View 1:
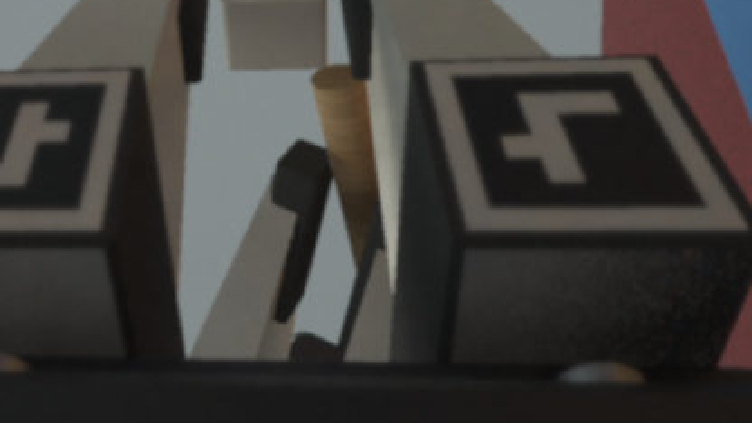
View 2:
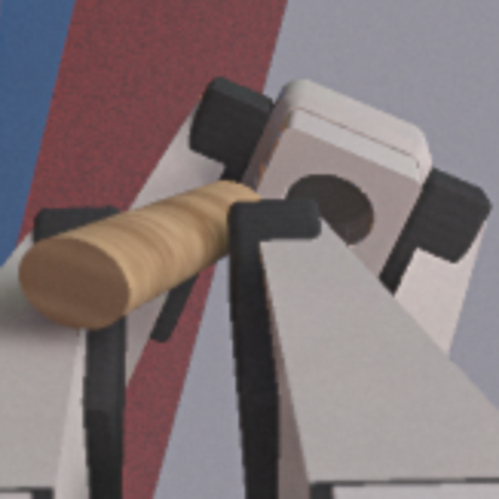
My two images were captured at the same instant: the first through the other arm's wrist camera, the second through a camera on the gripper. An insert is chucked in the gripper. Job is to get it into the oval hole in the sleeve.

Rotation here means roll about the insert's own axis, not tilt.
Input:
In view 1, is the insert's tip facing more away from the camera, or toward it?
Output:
Toward
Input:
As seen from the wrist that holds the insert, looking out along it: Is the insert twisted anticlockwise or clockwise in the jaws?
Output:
Clockwise
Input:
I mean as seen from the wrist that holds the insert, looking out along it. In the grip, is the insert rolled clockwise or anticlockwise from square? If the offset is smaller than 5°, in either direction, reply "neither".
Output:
Clockwise
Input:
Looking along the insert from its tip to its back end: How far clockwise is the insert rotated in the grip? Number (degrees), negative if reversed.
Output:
-20
